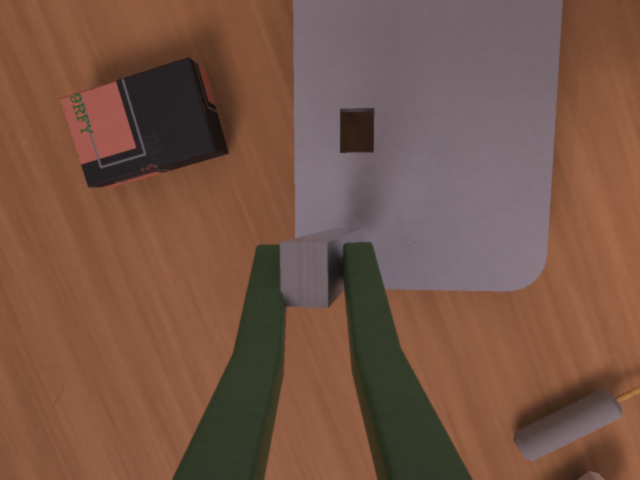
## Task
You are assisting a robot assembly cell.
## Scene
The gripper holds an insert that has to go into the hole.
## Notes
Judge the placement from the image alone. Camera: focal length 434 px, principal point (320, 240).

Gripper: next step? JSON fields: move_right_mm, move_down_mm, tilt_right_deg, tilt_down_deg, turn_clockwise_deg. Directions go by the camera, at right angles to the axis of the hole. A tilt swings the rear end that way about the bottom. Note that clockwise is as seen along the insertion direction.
{"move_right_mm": 1.9, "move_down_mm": -37.4, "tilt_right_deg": 8, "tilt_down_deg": 2, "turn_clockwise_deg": 1}
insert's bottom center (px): (349, 248)
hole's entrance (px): (357, 130)
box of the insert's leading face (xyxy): [334, 227, 364, 268]
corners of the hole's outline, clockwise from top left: (340, 108), (374, 107), (373, 152), (339, 152)
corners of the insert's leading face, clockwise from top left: (334, 228), (364, 227), (364, 268), (334, 267)
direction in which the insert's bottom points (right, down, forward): [0.23, -0.08, 0.97]
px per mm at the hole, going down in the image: 3.1
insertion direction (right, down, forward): [0.09, -0.12, 0.99]
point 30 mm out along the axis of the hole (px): (356, 115)
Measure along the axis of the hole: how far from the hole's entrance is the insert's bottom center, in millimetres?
Unclear when looking along the axis: probably 0 to 16 mm. A side view would settle it.
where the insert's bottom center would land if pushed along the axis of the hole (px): (350, 243)
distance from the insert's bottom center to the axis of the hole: 37.5 mm
